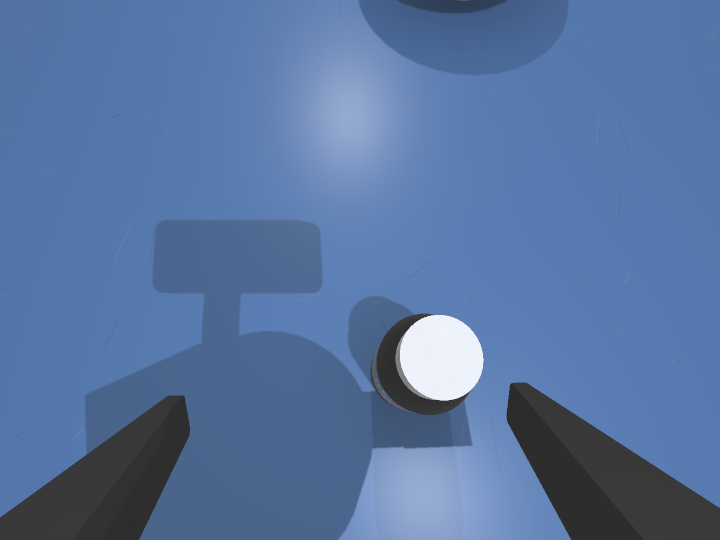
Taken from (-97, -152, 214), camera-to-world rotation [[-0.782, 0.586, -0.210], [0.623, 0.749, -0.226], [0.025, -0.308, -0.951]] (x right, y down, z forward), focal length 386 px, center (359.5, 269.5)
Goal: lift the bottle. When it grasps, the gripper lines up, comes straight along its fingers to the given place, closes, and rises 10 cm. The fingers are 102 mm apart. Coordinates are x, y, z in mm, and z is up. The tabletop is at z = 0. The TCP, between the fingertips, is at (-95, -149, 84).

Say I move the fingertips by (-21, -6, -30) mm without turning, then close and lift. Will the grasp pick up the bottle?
Yes

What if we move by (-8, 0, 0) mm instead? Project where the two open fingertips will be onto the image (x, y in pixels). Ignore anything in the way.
(210, 395) and (525, 383)

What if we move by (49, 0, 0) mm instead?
(38, 526) and (392, 509)
